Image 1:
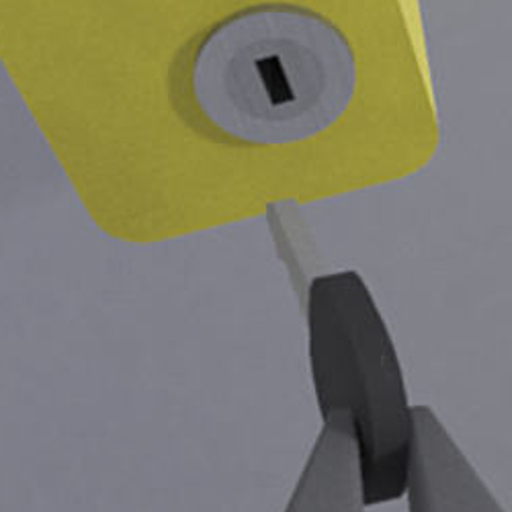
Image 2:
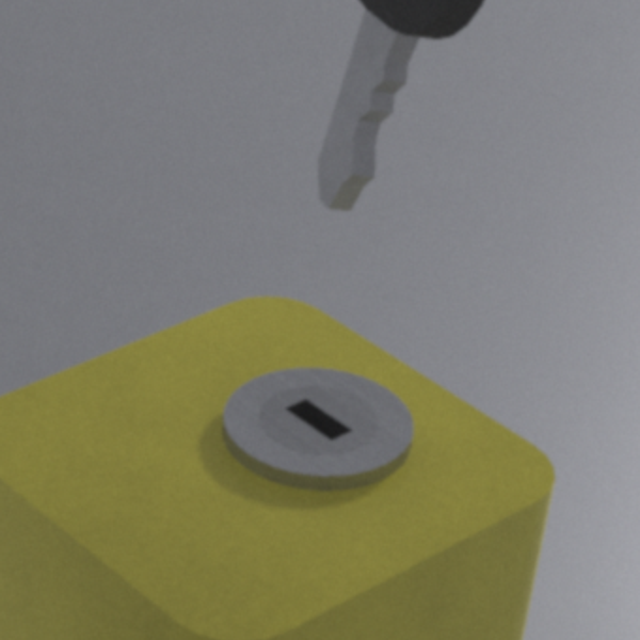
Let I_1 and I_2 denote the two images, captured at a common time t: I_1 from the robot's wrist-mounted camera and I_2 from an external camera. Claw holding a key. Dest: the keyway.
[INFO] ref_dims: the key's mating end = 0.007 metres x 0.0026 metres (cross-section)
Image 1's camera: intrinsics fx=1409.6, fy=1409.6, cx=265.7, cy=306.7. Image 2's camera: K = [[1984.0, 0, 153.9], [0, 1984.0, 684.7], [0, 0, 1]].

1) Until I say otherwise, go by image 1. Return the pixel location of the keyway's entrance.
(274, 80)
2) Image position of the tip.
(277, 208)
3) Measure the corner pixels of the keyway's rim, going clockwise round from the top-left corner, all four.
(253, 60), (277, 53), (295, 99), (272, 105)
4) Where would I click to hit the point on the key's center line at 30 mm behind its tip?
(358, 392)
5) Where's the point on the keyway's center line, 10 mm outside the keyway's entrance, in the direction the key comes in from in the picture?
(276, 129)
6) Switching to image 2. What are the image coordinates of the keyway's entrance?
(318, 419)
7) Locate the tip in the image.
(334, 205)
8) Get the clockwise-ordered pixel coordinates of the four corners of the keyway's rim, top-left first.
(284, 408), (305, 399), (353, 430), (331, 441)
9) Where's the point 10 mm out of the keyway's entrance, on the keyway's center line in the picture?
(326, 340)
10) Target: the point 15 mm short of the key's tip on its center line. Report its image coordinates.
(382, 59)
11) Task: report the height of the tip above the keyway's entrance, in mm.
25.3 mm
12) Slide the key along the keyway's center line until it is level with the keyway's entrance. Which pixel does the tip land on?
(313, 416)
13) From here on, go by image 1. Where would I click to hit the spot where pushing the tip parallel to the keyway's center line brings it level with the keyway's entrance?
(272, 76)
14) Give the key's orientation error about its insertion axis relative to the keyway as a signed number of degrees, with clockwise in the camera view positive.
18°
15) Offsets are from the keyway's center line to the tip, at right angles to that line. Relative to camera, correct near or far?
Far
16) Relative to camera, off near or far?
Near
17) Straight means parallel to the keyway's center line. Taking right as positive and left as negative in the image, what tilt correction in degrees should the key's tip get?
15°
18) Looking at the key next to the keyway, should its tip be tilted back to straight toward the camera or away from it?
Its tip should be tilted back toward the camera.
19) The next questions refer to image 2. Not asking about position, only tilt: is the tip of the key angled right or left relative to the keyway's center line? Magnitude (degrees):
Left, 12°
